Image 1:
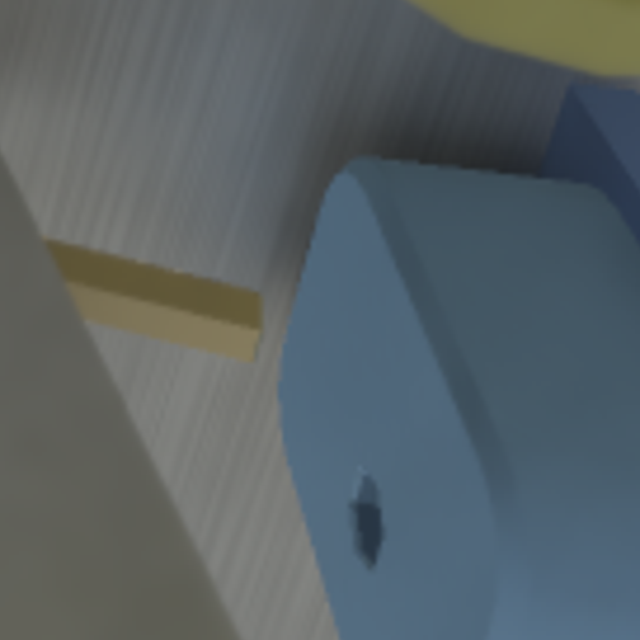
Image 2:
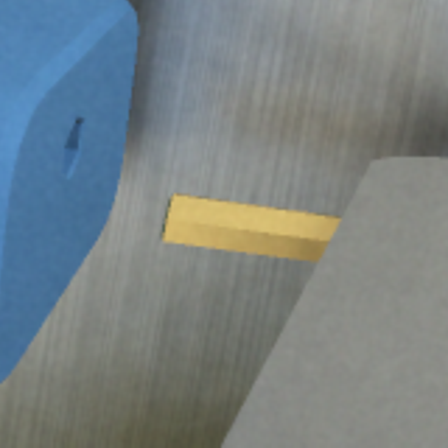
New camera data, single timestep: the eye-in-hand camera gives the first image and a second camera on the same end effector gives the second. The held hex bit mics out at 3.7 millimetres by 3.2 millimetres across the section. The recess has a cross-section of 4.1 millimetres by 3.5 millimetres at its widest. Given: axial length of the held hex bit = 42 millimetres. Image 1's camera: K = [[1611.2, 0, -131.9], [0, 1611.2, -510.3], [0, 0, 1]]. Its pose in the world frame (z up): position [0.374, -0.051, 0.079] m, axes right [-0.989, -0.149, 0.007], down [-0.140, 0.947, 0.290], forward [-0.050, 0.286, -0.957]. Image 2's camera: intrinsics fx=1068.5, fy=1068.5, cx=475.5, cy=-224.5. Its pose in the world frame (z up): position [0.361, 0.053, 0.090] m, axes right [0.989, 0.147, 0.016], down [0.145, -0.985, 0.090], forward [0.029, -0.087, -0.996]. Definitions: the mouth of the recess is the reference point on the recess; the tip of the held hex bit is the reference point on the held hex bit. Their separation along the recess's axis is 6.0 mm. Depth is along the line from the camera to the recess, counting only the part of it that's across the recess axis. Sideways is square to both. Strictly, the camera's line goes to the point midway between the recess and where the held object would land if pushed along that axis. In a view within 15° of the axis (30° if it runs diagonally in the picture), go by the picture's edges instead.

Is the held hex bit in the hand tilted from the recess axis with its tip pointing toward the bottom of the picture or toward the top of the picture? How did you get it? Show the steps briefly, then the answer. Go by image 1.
Tip at [255, 326]
10 mm back along its center line: [65, 277]
If it were straight, that would be at [63, 303]
The difference has a component of 26.6 px toward the top of the picture
At about 21.67 px/mm, that's 26.6 / 21.67 = 1.2 mm
Its back end leans asin(1.2 / 10) = 7° that way, so its tip points toward the bottom of the picture
Answer: down
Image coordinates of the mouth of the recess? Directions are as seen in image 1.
[365, 518]
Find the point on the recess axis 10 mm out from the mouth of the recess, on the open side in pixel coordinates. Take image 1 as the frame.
[169, 496]
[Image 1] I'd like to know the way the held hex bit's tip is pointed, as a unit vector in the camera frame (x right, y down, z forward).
[0.97, 0.23, -0.03]
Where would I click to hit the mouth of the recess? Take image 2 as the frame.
[73, 147]
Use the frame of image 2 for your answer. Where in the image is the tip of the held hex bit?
[165, 216]
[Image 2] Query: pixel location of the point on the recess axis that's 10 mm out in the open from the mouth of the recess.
[215, 167]
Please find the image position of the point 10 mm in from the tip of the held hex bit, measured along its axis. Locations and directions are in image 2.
[298, 234]
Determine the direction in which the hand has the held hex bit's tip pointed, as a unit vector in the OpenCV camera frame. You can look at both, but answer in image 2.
[-0.97, -0.20, -0.14]
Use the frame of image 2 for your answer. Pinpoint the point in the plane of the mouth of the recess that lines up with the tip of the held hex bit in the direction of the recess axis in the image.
[85, 205]
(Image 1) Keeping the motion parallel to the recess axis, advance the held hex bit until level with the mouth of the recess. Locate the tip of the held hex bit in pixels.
[369, 339]
